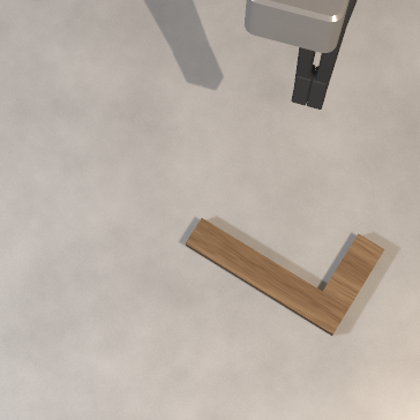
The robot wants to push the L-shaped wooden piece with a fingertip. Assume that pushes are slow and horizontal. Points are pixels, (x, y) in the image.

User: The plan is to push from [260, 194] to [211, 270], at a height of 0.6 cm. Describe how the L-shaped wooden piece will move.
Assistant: It slides, and turns counterclockwise by about 25° (seen from above).
